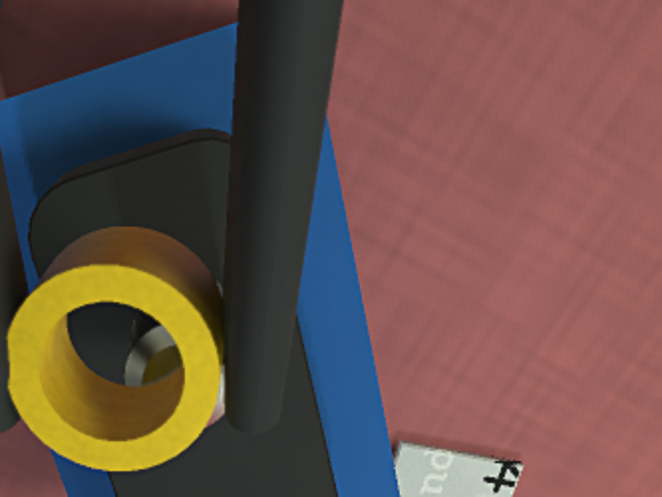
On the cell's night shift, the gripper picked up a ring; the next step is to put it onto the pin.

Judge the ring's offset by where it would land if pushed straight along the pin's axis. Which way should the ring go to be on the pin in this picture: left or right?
right
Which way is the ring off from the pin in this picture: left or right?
left
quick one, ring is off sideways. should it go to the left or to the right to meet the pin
to the right
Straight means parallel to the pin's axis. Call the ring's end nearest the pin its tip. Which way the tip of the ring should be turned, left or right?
It should be turned to the left.
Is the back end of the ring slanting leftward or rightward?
It slants leftward.
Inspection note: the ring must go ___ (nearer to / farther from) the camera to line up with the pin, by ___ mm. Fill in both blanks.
Farther from, 6.6 mm
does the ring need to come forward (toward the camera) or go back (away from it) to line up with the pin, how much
back, 6.6 mm
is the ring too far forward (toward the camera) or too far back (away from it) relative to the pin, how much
too far forward, 6.6 mm
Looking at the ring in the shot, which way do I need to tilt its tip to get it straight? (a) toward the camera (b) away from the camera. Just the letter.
b
